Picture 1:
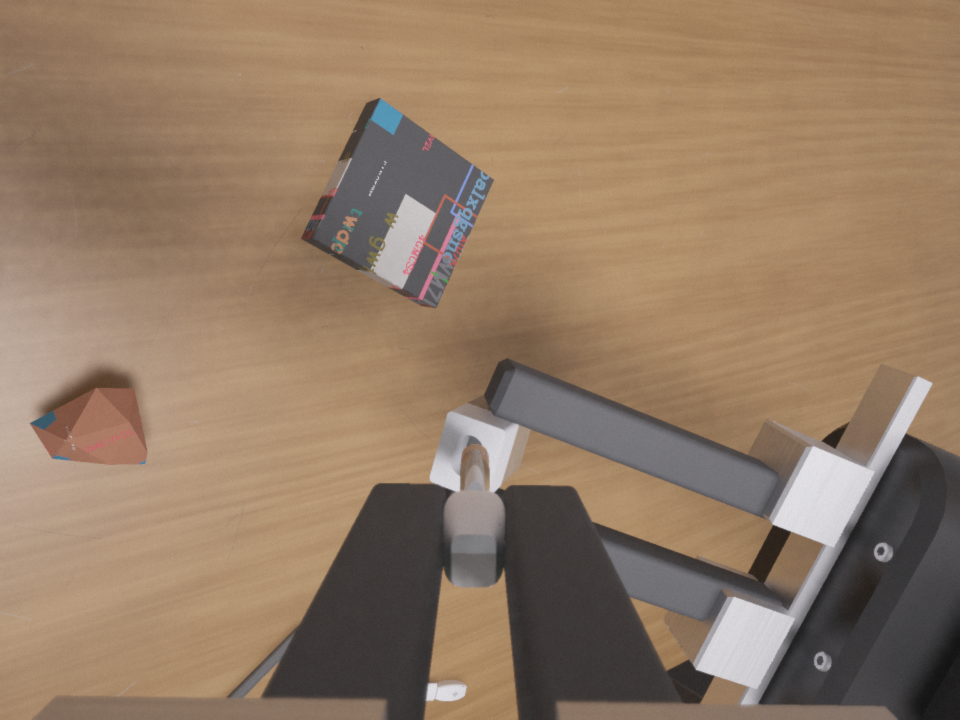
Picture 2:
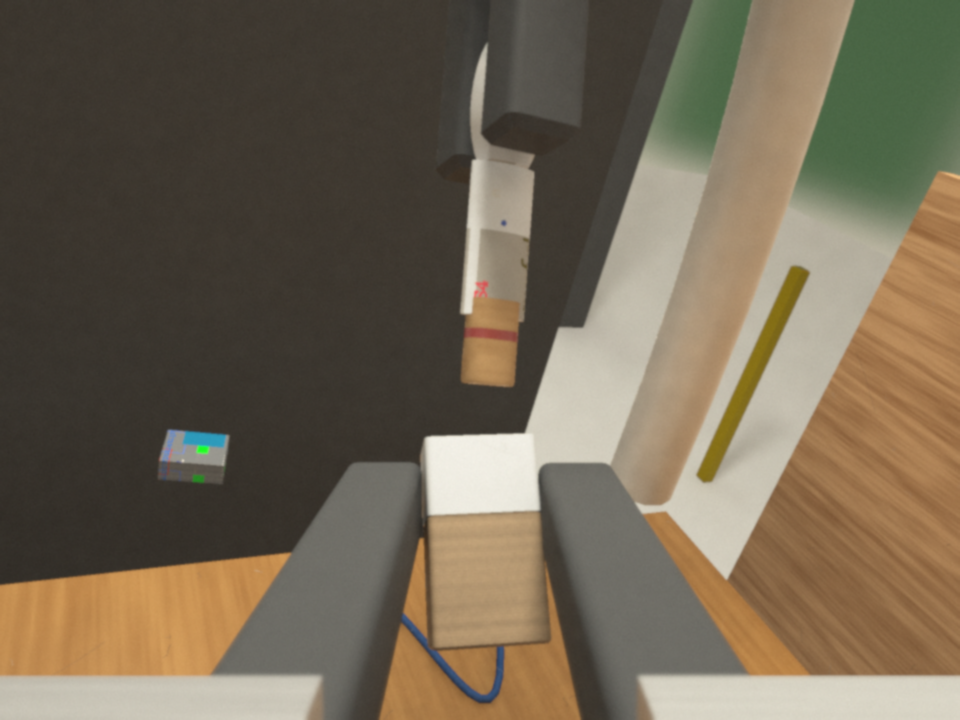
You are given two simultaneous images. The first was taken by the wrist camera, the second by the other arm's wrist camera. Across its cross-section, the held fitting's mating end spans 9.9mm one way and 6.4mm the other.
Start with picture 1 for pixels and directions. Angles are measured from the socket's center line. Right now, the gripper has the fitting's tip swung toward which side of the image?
Left
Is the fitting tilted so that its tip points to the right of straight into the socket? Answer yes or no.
no
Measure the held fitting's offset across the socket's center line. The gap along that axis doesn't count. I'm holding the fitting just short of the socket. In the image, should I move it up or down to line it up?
down
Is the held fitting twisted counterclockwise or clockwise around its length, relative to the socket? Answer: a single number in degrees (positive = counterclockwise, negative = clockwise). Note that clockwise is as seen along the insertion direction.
+15.6
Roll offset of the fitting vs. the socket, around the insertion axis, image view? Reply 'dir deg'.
ccw 15.6
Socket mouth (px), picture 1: [467, 456]
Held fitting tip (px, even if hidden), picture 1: [475, 464]
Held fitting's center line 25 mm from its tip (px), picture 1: [474, 492]
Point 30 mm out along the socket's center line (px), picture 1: [423, 488]
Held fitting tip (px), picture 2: [487, 384]
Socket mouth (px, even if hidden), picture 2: [475, 445]
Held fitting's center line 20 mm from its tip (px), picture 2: [495, 274]
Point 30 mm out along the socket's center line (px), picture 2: [466, 294]
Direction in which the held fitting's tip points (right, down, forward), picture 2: [-0.07, 0.99, -0.07]
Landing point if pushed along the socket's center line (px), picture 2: [491, 439]
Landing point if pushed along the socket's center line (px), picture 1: [487, 454]
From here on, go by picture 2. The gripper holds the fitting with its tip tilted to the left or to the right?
The tip is tilted to the left.
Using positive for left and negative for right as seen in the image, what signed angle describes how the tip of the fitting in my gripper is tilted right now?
7.9°
